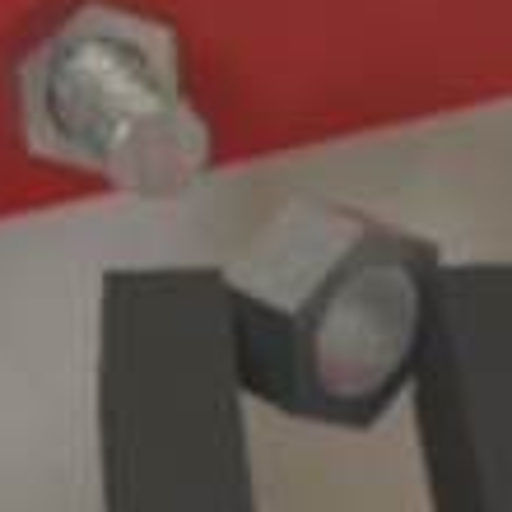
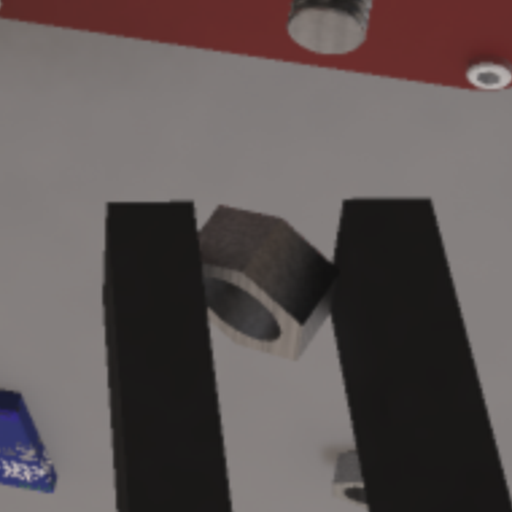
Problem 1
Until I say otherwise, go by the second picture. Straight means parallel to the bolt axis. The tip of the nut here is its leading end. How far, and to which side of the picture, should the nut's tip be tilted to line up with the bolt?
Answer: 20° to the left
